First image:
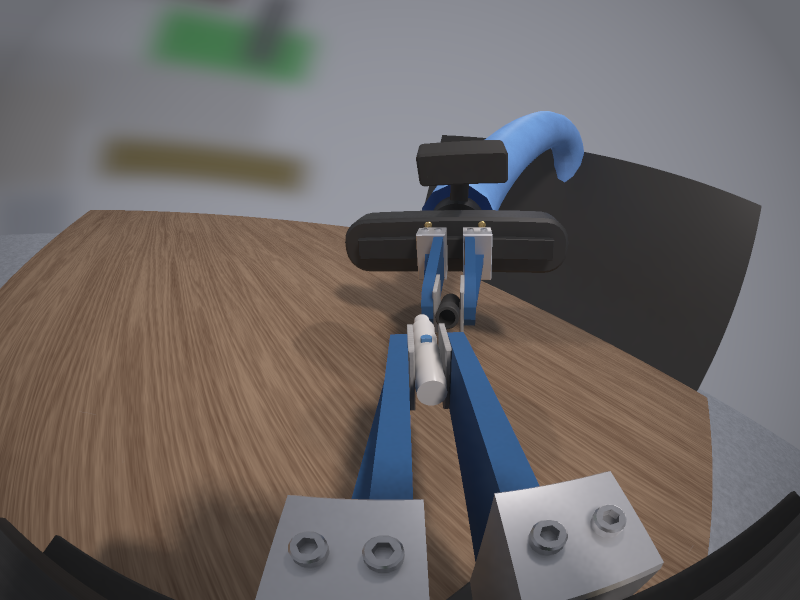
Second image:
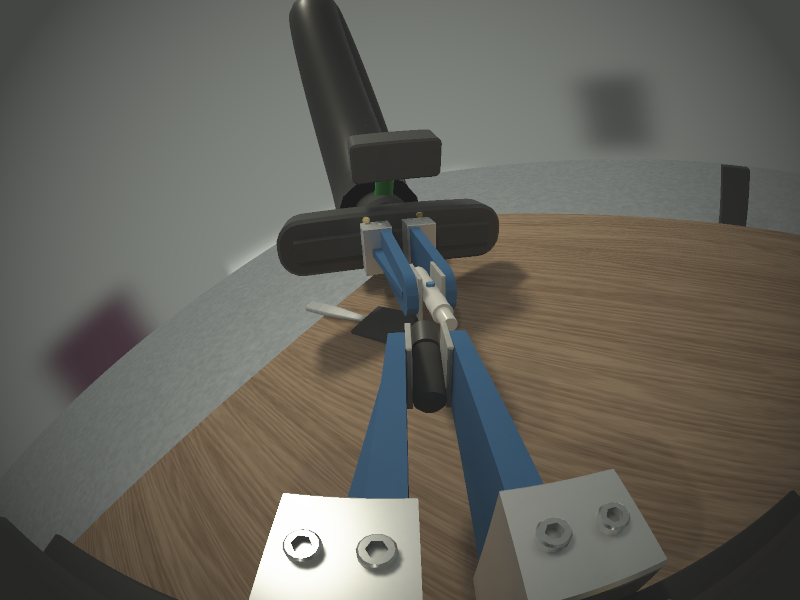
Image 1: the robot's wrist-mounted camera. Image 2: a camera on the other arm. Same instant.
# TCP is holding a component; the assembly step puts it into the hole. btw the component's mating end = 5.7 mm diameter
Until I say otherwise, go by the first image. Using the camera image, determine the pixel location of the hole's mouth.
(447, 317)
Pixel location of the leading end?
(421, 321)
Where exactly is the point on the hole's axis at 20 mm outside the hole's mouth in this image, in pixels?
(443, 331)
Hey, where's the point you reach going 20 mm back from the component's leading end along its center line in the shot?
(425, 345)
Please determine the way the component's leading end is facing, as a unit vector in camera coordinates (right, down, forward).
[0.00, -0.32, 0.95]
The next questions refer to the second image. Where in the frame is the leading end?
(450, 325)
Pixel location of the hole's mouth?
(423, 330)
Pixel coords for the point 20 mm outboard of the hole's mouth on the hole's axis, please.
(420, 295)
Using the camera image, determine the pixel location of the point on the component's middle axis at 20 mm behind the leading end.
(434, 299)
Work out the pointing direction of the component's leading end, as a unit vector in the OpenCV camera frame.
[0.19, 0.44, -0.88]
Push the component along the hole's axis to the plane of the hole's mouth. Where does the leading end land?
(451, 330)
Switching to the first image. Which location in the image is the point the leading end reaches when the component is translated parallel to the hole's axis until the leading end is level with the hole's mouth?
(422, 319)
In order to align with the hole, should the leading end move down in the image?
No
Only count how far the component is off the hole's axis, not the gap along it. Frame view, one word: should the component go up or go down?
up
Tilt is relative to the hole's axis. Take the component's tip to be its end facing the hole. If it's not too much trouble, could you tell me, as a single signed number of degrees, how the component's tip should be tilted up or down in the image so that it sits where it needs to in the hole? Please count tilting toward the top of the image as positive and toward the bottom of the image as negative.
-8°
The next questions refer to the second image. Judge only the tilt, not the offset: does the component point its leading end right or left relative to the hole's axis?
Right
